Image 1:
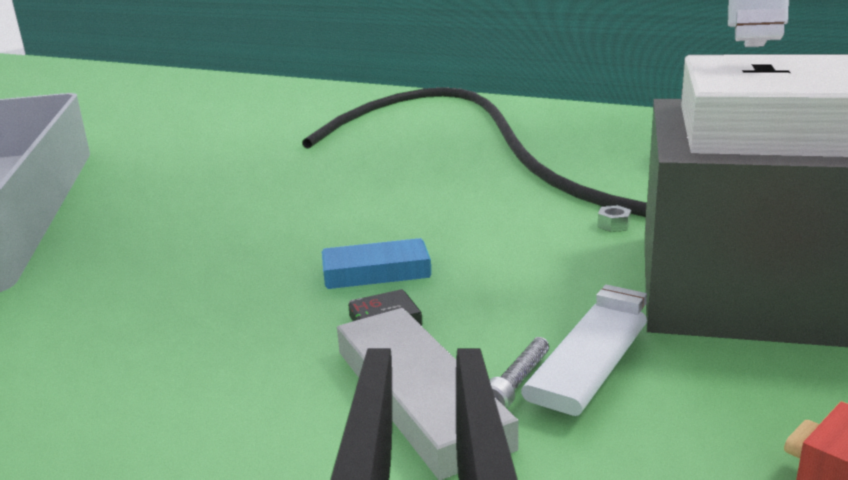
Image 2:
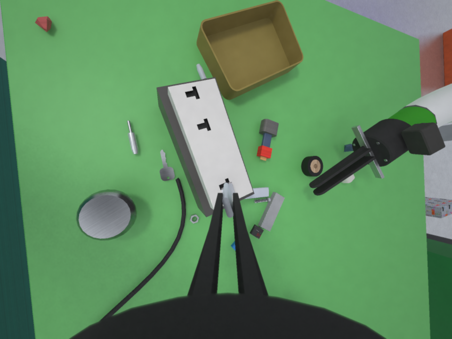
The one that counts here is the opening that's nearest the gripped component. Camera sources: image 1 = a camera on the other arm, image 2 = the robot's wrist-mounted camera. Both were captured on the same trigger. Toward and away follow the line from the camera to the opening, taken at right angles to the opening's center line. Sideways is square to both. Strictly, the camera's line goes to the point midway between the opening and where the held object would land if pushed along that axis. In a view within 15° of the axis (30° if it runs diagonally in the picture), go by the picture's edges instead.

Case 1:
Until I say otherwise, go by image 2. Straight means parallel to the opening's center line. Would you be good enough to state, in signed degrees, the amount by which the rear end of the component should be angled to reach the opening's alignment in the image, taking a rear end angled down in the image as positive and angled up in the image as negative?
-14.2°
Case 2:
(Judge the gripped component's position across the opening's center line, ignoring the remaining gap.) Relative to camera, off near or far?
Far
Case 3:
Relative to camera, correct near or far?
Near
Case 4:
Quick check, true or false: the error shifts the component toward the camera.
False
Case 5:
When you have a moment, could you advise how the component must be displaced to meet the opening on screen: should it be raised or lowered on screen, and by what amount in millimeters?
Raised, 2.8 mm
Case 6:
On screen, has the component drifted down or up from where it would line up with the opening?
Down
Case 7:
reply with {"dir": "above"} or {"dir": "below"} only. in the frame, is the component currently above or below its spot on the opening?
{"dir": "below"}
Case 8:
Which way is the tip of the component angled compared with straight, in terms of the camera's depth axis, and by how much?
Away from the camera, 17.8°
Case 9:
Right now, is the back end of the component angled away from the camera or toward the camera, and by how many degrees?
Toward the camera, 17.8 degrees
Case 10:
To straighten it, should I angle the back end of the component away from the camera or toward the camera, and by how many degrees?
Away from the camera, 17.8 degrees
